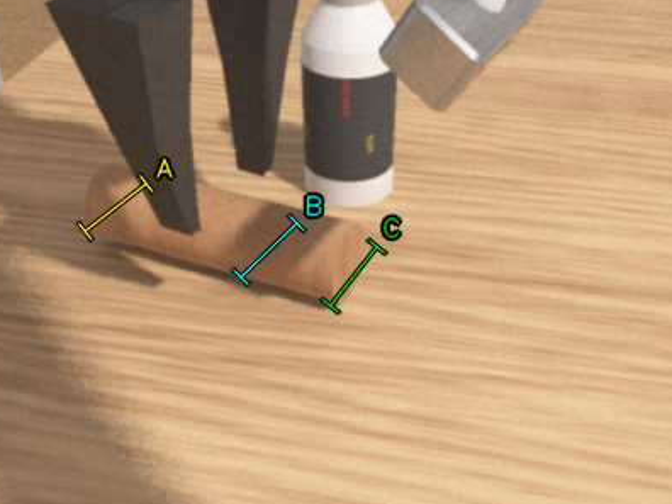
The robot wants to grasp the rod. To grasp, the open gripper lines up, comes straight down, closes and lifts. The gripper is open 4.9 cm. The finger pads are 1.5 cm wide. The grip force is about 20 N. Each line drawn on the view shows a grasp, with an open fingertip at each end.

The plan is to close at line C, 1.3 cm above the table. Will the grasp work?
Yes.
